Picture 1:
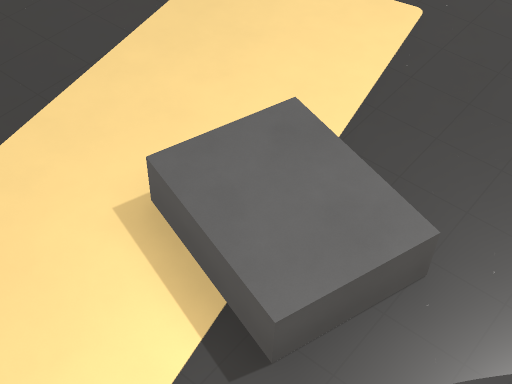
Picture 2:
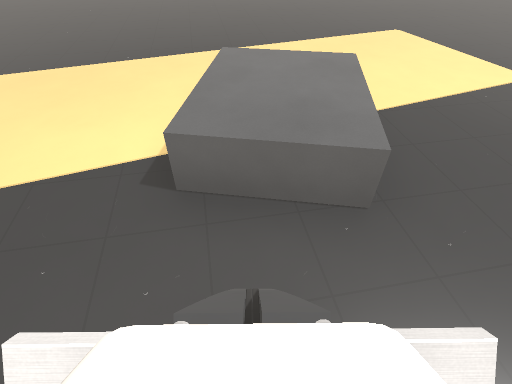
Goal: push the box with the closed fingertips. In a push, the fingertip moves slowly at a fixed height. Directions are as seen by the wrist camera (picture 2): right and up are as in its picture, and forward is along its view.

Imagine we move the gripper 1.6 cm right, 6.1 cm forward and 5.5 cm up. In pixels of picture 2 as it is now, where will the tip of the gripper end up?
[280, 168]

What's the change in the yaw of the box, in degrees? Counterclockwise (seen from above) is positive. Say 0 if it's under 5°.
0

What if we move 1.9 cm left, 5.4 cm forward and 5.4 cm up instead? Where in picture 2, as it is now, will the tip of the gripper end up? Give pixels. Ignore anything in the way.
[221, 169]
